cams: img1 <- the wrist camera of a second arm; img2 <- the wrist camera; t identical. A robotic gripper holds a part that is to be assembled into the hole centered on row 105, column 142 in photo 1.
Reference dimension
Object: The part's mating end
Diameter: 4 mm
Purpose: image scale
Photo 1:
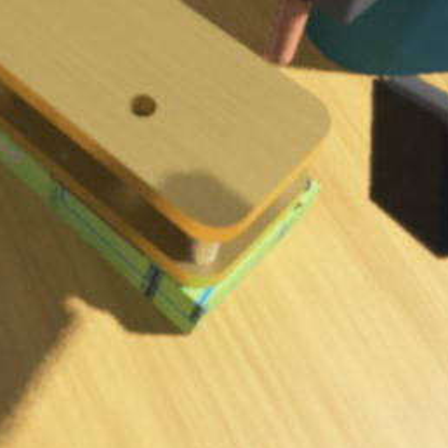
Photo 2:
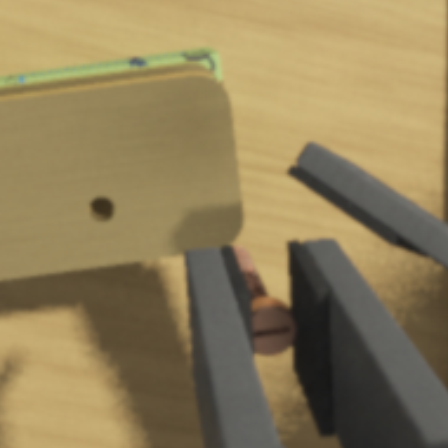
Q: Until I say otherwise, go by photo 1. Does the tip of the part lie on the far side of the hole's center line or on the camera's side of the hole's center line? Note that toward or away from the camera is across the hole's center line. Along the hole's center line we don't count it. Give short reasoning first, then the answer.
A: Photo 1: tip at (277, 54), hole at (142, 105)
Photo 2: tip at (237, 256), hole at (101, 209)
Let g be the gap along the axis, d the offset away from photo 1's camera, and s the offset to the right in photo 1
s ≈ 19.2 mm
In photo 1 it looks 9.8 mm out along the axis: 0.56 g + 0.82 d - 0.08 s = 9.8
In photo 2 it looks 5.5 mm out along the axis: 0.24 g - 0.7 d - 0.67 s = 5.5
Solving: g = 39.1 mm, d = -12.8 mm
So: camera's side
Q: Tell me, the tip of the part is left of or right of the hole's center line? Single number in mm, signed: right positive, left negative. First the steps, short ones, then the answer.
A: Tip at (277, 54), hole at (142, 105)
Gap along the axis ≈ 38.5 mm
Pushed straight in, it lands at (236, 187)
Its miss has a component of 108.8 px right
Scale that way ≈ 5.66 px/mm
Offset = 108.8 / 5.66 = 19.2 mm
So: 19.2
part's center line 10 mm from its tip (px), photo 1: (291, 12)
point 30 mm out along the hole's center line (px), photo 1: (156, 1)
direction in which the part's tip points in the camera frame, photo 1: [0.05, 0.52, 0.85]
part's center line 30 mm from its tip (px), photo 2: (268, 327)
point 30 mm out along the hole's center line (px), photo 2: (97, 252)
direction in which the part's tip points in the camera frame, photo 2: [-0.10, -0.30, 0.95]
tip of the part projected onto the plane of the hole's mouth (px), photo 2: (217, 200)
